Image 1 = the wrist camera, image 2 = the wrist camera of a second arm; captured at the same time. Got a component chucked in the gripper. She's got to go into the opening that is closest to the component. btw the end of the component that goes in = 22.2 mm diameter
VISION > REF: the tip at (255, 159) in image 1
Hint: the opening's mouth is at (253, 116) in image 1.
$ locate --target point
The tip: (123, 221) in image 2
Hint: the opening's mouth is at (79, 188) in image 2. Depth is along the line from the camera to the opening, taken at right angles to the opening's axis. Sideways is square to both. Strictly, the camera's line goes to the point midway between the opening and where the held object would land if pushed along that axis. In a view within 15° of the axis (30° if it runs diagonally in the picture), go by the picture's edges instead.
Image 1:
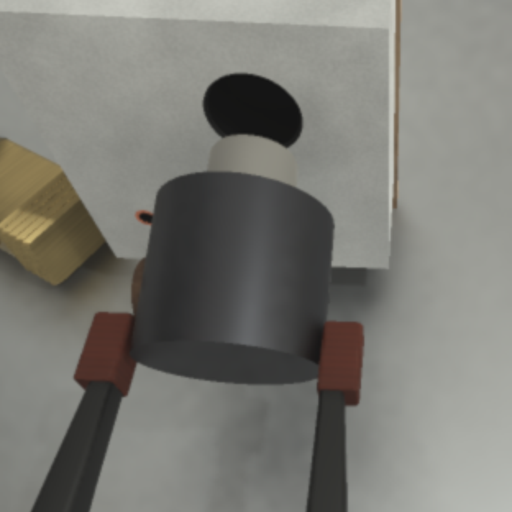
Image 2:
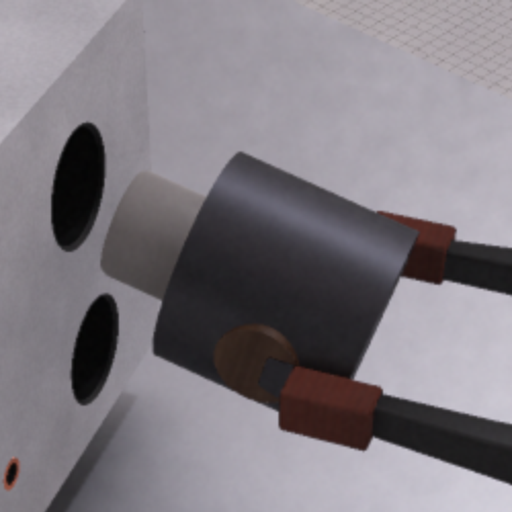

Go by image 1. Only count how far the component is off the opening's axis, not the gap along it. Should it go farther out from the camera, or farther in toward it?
Farther in toward the camera, 5.5 mm.

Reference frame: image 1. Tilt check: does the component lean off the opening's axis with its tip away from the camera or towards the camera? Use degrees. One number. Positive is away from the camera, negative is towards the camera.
-14

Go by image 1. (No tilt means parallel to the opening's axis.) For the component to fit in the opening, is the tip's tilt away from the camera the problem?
No

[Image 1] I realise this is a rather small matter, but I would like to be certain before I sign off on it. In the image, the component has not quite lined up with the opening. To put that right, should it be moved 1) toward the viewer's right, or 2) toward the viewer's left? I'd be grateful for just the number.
2

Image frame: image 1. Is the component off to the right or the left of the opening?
It's off to the right.
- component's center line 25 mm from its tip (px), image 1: (244, 248)
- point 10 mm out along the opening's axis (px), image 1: (247, 143)
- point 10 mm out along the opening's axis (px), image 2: (125, 198)
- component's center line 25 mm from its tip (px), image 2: (236, 272)
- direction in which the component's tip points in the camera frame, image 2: [-0.90, -0.42, 0.05]
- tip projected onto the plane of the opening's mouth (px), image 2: (83, 212)
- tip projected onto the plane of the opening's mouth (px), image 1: (260, 134)
